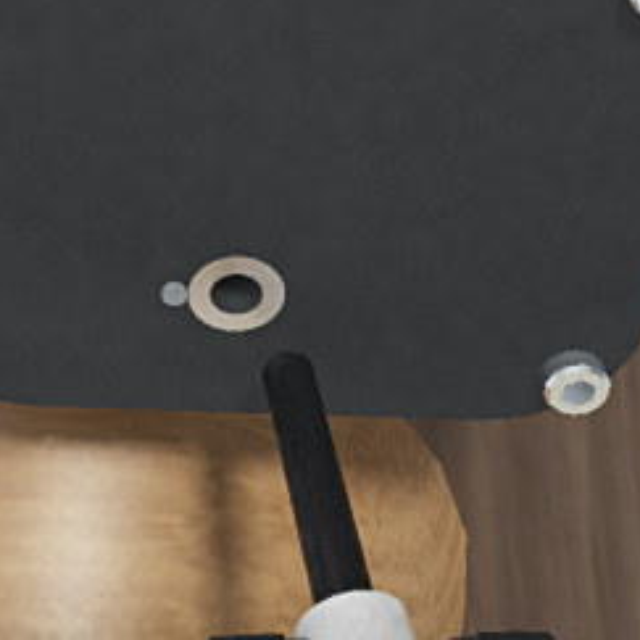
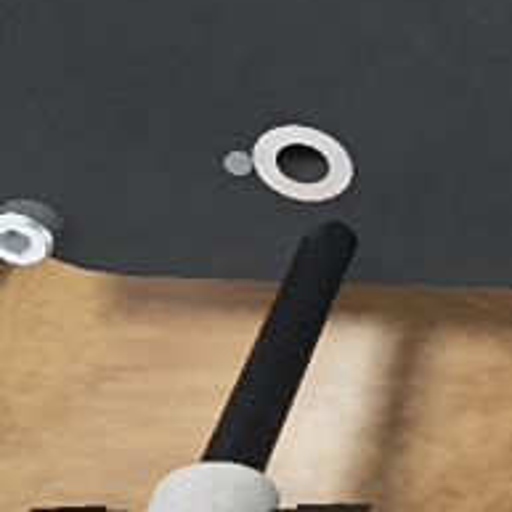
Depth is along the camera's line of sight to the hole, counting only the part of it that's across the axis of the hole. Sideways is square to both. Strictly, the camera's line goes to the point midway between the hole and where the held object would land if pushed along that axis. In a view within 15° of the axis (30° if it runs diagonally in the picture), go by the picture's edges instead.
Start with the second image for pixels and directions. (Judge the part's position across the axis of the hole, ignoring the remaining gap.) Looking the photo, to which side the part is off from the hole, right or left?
Right

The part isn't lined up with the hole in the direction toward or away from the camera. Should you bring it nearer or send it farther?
Nearer

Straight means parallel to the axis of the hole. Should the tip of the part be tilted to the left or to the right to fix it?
The tip should be tilted to the right.

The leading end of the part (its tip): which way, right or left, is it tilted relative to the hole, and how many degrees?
Left, 7°
